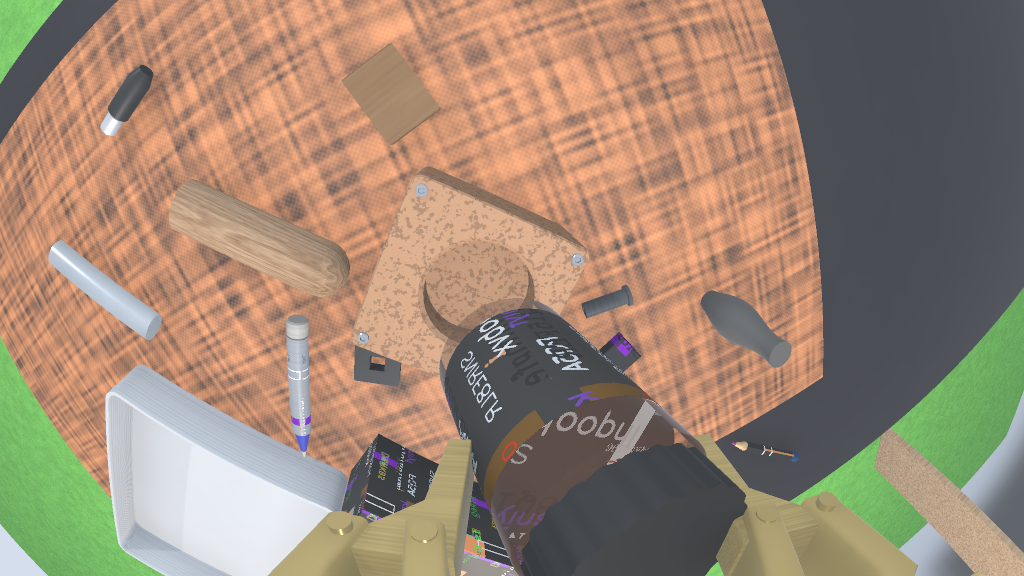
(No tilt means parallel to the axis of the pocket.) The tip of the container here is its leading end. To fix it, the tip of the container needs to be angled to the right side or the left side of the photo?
It needs to be angled to the right side.

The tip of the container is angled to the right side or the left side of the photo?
It is angled to the left side.

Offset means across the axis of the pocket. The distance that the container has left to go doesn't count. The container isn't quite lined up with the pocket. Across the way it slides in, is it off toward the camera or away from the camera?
away

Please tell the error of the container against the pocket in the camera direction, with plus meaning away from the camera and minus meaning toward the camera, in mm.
+5.5 mm

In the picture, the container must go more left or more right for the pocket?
More left

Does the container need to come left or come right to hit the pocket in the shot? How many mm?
Left, 5.7 mm

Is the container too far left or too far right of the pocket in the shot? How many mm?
Right, 5.7 mm
